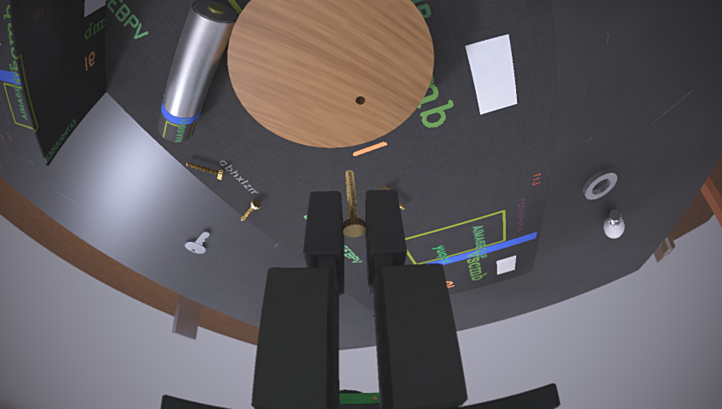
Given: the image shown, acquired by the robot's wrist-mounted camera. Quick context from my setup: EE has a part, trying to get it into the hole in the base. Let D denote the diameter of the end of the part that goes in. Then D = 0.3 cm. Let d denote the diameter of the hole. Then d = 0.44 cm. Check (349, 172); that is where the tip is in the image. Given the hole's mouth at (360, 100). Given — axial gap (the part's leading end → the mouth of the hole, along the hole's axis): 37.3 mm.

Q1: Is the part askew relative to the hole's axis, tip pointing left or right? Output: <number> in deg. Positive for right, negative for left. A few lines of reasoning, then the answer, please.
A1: Tip at (349, 172)
20 mm back along its center line: (353, 218)
If it were straight, that would be at (350, 218)
The difference has a component of 3.1 px right
At about 3.17 px/mm, that's 3.1 / 3.17 = 1.0 mm
Its back end leans asin(1.0 / 20) = 3° that way, so its tip points left
Answer: -3

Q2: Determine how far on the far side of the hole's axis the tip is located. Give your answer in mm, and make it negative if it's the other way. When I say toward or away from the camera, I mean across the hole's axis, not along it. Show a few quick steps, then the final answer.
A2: Tip at (349, 172), hole at (360, 100)
Gap along the axis ≈ 37.3 mm
Pushed straight in, it lands at (348, 113)
Its miss has a component of 12.1 px to the far side
Scale that way ≈ 1.86 px/mm
Offset = 12.1 / 1.86 = 6.5 mm
Answer: +6.5

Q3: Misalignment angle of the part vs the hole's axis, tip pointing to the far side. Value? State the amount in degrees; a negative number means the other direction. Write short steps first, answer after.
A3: If it were straight, the part would be seen about 46° from end-on
It's seen about 46° from end-on
Its back end leans 46 - 46 = 0°
Answer: 0
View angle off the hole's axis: 32°
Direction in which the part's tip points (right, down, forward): [-0.09, -0.79, 0.61]
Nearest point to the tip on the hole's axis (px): (364, 158)
